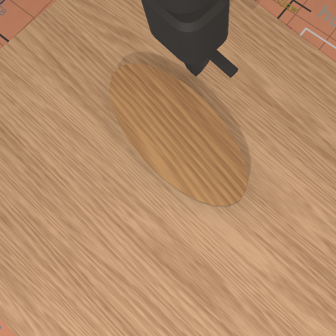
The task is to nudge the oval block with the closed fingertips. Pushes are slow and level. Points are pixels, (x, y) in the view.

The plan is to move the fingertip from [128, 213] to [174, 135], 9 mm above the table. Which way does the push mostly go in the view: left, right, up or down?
up

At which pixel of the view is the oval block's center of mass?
[176, 132]

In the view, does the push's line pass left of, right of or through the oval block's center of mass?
Through it

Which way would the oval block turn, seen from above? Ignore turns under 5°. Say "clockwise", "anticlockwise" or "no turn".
no turn
